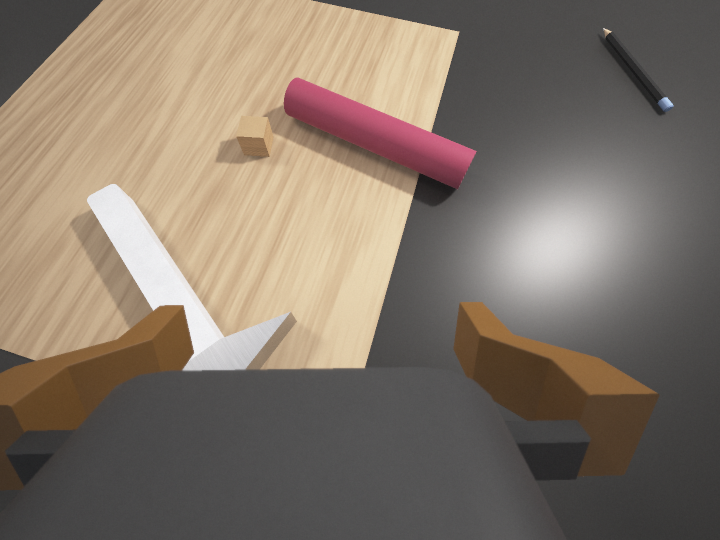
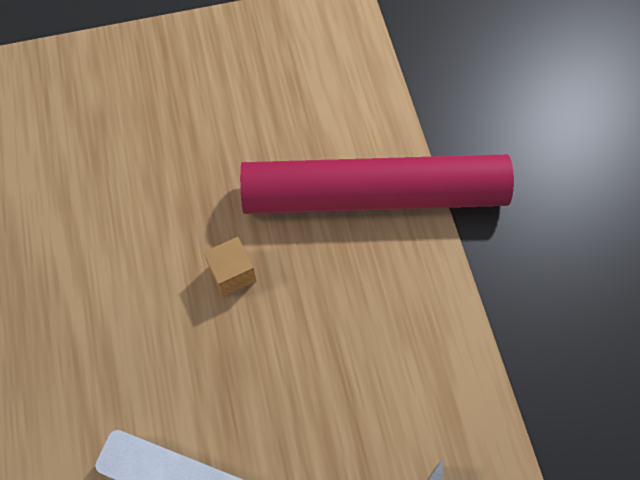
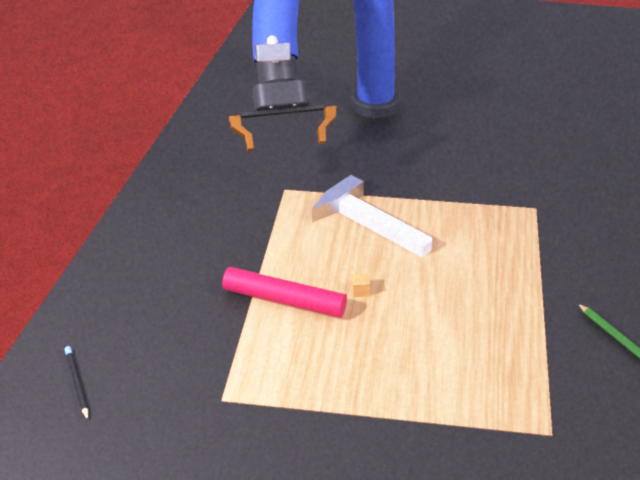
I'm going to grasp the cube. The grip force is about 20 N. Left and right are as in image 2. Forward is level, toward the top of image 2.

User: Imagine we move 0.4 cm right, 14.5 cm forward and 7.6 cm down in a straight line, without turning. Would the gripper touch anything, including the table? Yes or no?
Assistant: No
